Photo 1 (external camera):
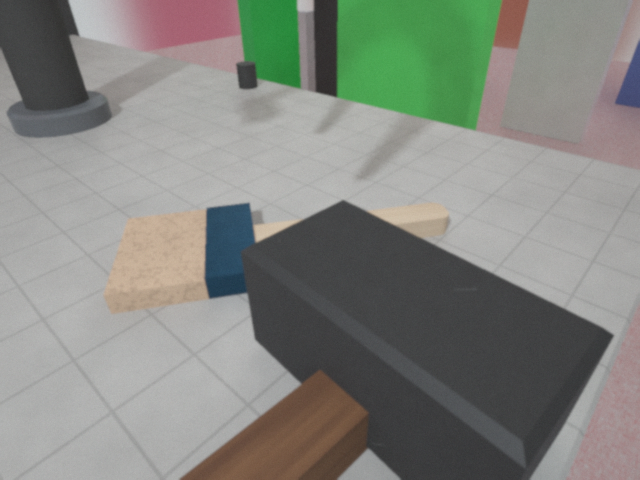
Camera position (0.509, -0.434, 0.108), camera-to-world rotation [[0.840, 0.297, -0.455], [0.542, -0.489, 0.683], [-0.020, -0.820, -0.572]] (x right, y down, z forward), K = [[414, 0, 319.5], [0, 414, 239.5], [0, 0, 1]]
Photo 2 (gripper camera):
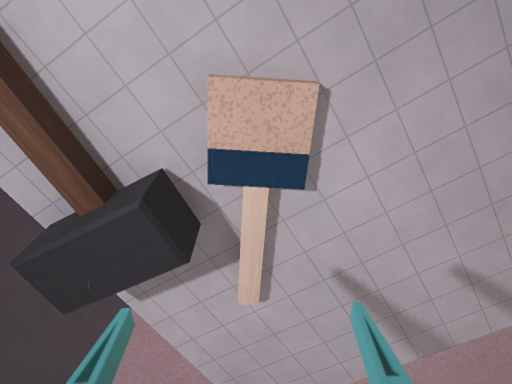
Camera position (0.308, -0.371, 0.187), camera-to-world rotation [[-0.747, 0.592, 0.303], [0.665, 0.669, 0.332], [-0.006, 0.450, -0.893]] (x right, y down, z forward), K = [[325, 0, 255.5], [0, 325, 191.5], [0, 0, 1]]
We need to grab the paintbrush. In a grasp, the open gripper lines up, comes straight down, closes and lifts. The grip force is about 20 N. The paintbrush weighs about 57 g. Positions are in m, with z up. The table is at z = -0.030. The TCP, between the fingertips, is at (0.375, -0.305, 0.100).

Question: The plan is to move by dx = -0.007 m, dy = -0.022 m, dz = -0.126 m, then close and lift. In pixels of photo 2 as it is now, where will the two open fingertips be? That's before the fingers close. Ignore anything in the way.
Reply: (177, 148) and (294, 144)

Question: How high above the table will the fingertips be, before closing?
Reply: 0.005 m

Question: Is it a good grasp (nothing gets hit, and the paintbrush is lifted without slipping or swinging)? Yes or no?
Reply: No
